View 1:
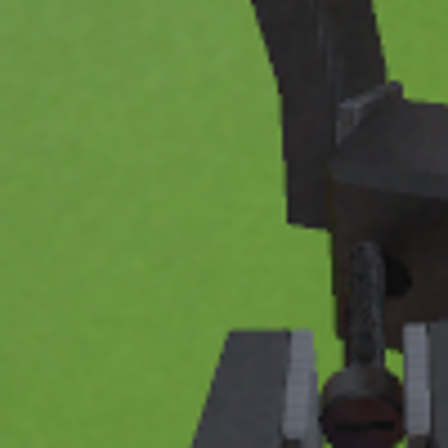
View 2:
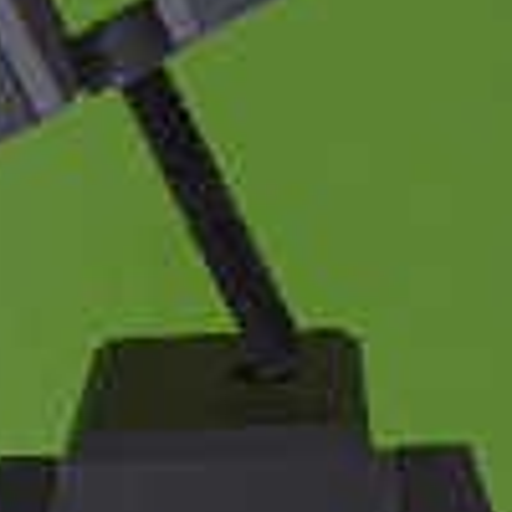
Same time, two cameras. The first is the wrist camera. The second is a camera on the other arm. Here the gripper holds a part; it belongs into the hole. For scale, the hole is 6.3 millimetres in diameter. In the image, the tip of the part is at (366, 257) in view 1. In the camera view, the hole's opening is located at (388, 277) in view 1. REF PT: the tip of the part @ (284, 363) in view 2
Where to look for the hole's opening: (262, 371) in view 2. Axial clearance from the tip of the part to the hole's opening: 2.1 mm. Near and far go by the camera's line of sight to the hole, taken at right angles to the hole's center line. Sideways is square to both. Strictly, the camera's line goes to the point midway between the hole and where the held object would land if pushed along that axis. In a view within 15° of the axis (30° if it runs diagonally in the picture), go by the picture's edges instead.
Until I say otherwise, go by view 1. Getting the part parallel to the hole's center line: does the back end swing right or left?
left

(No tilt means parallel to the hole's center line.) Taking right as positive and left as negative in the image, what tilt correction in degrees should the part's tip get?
21°

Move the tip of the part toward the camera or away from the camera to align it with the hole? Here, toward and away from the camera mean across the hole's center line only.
away
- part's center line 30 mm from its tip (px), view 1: (363, 410)
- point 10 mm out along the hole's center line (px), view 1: (355, 317)
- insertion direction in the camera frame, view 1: [0.50, -0.53, 0.68]
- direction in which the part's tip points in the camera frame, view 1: [0.11, -0.61, 0.78]
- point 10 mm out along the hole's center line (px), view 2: (259, 264)
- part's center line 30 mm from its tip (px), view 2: (127, 46)
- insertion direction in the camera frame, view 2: [0.09, 0.90, 0.43]
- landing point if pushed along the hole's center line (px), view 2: (284, 385)
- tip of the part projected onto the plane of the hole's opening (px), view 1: (373, 249)
